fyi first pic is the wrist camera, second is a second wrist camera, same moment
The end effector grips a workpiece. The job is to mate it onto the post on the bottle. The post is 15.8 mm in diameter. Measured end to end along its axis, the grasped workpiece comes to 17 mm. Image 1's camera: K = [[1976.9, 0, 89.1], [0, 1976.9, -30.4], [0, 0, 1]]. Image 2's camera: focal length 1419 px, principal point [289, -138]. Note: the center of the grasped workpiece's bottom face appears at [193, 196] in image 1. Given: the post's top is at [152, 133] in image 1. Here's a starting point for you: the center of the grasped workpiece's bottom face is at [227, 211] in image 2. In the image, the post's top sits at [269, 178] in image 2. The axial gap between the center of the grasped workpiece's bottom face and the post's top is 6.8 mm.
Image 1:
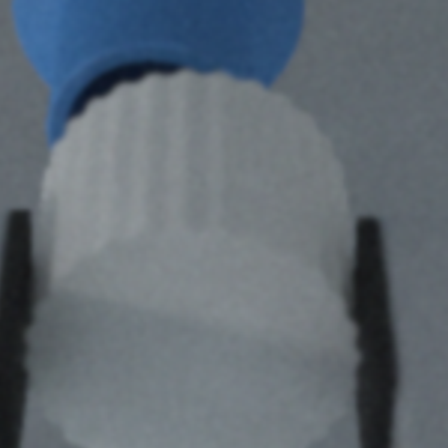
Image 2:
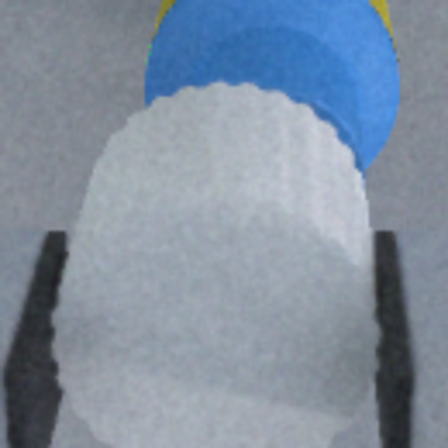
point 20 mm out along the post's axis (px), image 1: [143, 308]
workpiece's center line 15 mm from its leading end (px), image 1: [191, 335]
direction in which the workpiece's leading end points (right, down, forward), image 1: [0.05, -0.51, 0.86]
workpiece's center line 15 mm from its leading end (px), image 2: [217, 321]
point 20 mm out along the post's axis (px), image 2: [265, 314]
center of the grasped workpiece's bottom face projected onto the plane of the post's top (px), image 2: [230, 171]
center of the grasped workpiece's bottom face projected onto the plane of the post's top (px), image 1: [194, 141]

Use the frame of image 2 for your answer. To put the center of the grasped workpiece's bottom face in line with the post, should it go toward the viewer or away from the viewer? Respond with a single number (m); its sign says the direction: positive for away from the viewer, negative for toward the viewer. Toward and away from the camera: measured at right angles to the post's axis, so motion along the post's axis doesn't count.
0.0004

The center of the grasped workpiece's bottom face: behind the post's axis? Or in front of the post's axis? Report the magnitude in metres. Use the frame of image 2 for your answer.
in front, 0.0004 m
